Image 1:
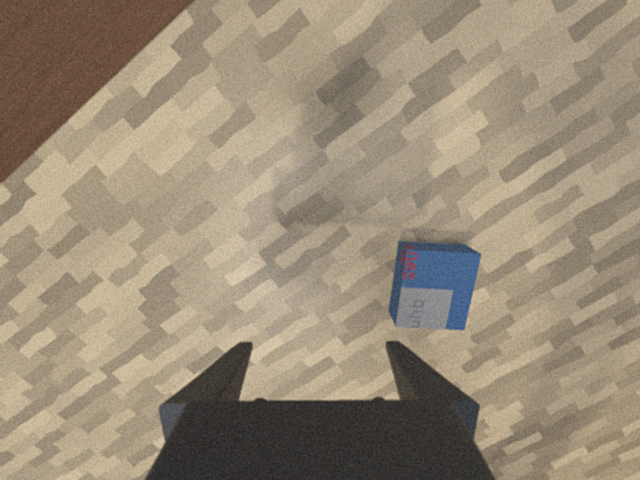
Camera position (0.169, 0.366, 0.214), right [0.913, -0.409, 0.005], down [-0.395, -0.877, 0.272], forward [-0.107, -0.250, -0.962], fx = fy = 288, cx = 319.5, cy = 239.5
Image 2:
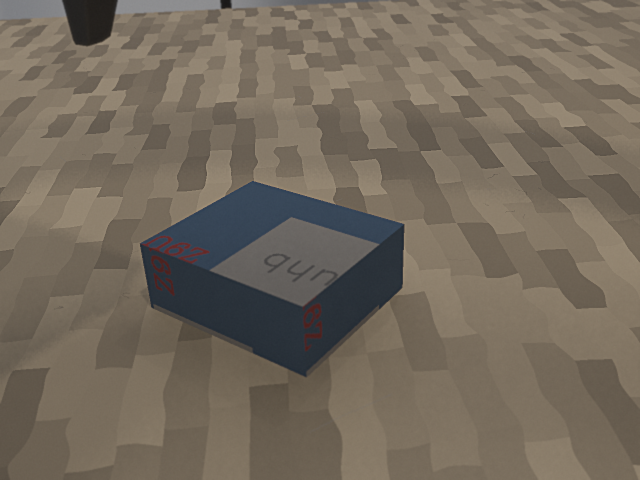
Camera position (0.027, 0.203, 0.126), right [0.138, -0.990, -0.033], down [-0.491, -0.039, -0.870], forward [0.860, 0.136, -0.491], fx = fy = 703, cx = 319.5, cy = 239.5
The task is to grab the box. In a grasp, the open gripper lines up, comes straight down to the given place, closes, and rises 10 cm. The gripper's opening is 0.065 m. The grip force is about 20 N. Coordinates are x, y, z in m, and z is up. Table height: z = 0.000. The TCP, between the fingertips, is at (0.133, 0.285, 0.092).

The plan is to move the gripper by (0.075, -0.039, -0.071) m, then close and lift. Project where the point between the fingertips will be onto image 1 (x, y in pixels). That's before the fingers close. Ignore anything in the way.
(434, 289)

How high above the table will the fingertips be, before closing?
0.021 m

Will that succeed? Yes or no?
Yes

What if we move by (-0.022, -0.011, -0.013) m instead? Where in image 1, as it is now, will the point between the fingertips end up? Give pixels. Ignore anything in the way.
(291, 360)

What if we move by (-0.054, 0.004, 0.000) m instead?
(218, 376)
